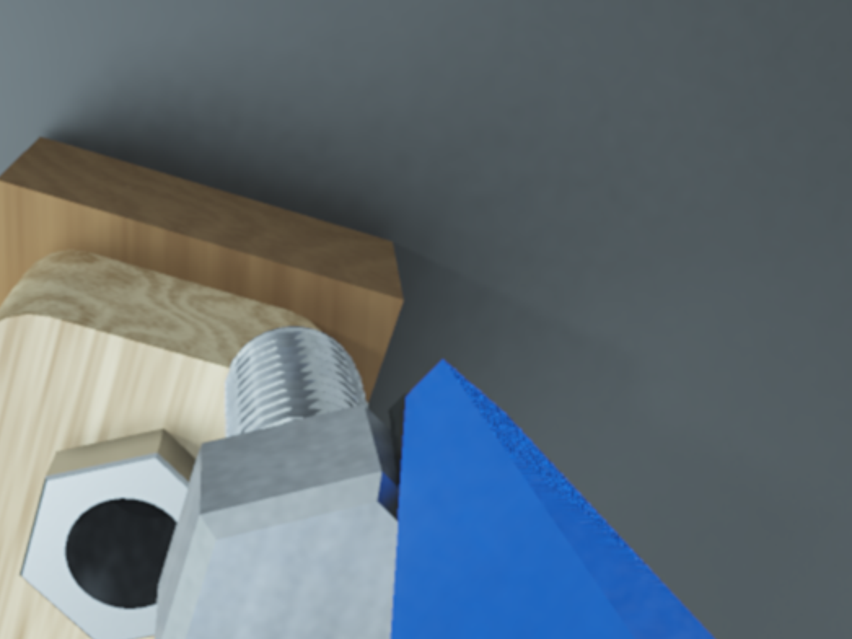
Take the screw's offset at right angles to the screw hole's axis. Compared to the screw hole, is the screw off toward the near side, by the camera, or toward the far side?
Toward the near side, 25.5 mm.
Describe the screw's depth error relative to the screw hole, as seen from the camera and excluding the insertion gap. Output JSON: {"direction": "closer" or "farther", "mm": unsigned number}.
{"direction": "closer", "mm": 25.5}
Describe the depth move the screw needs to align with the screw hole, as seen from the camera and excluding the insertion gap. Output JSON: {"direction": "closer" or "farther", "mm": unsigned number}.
{"direction": "farther", "mm": 25.5}
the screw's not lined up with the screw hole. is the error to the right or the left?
to the right
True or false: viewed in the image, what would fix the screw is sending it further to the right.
False
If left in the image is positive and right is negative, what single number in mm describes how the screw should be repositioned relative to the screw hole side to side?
+12.2 mm
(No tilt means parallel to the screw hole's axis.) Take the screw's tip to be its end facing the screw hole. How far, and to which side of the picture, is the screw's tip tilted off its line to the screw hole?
4° to the left
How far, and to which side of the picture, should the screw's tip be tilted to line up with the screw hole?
4° to the right
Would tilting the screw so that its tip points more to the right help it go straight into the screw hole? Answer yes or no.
yes
